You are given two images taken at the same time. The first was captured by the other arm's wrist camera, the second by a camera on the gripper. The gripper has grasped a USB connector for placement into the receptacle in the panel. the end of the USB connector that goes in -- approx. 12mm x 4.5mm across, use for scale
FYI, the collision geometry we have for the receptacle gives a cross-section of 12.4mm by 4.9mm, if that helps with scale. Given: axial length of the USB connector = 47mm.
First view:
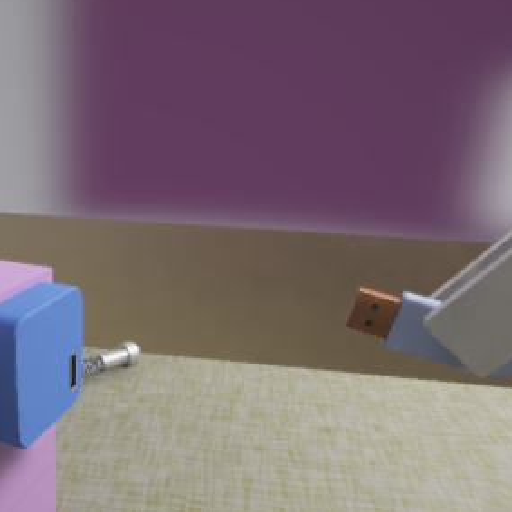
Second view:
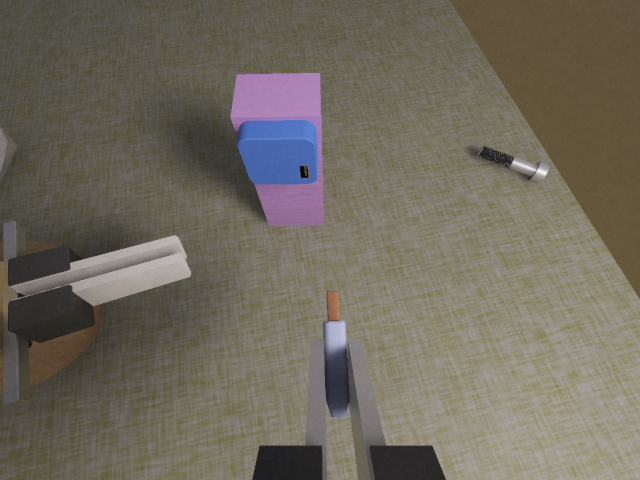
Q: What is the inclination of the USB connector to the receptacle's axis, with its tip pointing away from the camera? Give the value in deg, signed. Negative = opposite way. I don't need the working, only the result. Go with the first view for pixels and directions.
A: -6
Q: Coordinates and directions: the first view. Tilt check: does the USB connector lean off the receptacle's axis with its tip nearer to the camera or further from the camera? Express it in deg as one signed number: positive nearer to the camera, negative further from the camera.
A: +6
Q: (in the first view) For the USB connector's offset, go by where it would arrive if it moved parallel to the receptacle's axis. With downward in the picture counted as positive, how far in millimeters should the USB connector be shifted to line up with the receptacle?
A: +36.4 mm
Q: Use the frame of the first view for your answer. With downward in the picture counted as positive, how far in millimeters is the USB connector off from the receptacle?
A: -36.4 mm
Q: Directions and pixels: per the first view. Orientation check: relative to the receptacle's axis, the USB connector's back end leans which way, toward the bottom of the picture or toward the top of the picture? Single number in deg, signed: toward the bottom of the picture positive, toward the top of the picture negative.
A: +8
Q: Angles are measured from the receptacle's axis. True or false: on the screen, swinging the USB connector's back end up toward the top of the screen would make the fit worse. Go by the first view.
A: False
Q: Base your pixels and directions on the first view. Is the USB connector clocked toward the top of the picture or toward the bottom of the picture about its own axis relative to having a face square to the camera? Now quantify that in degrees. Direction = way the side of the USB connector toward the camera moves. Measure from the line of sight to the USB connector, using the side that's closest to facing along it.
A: 16 degrees down
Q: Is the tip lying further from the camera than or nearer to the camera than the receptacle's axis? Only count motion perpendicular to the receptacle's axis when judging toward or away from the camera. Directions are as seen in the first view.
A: further
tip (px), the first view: (352, 307)
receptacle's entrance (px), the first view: (72, 371)
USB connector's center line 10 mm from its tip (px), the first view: (386, 317)
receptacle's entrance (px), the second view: (304, 172)
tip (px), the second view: (332, 292)
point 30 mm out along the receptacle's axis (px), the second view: (303, 214)
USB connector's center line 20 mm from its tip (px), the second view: (334, 341)
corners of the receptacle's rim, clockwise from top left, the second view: (299, 166), (307, 166), (308, 178), (300, 178)
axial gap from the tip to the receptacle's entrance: 85.9 mm
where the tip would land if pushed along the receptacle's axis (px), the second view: (329, 135)
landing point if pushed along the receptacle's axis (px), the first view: (93, 269)
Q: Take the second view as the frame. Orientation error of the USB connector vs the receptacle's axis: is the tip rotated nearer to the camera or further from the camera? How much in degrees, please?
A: 9 degrees nearer
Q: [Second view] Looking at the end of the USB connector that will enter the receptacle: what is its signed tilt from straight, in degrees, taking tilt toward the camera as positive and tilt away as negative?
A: 9°
